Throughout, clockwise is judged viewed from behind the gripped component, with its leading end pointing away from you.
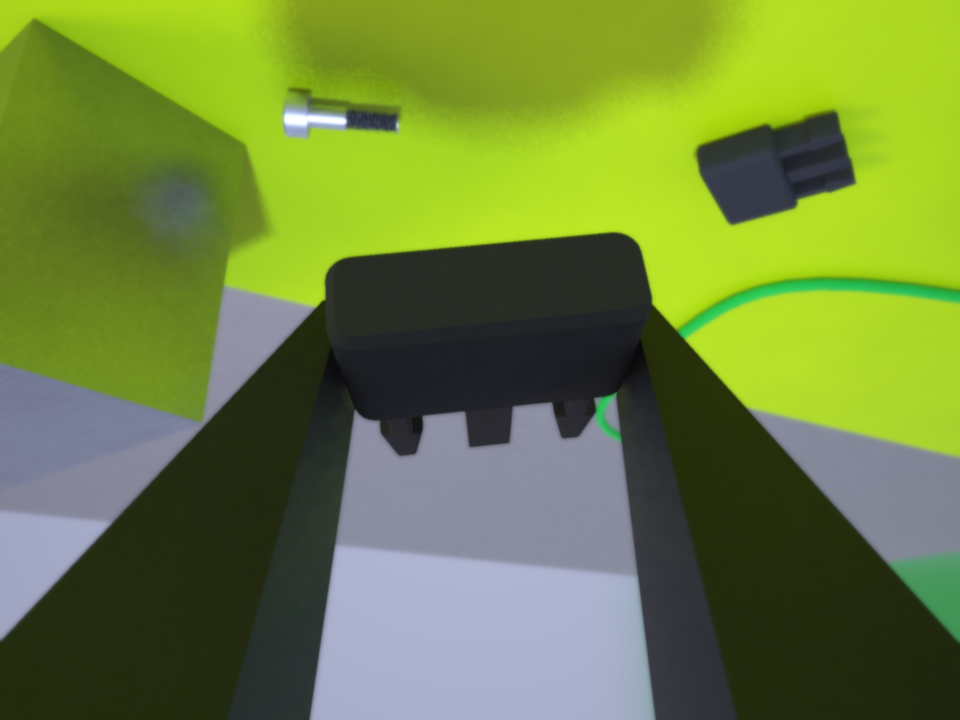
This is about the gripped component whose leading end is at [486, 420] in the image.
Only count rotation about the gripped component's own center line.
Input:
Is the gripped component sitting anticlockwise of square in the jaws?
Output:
yes
